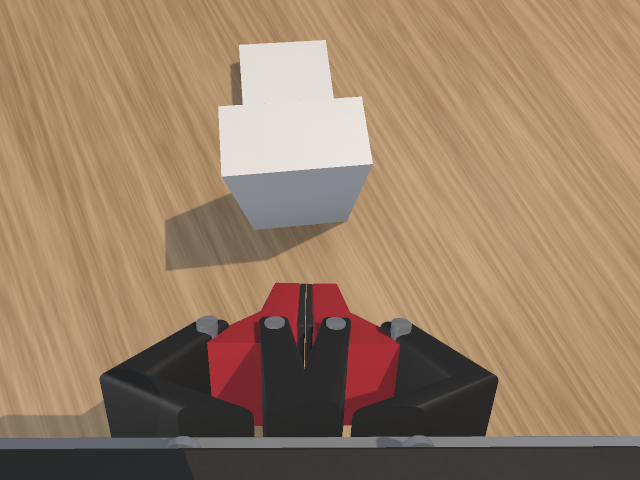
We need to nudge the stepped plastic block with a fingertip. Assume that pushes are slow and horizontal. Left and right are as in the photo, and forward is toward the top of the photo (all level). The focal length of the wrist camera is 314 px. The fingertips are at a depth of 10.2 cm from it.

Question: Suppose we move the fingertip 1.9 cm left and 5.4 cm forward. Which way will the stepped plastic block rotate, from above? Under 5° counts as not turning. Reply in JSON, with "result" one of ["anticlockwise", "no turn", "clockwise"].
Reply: {"result": "clockwise"}

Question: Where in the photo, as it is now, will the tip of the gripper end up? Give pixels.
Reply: [253, 162]

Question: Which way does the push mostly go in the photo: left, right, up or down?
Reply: up
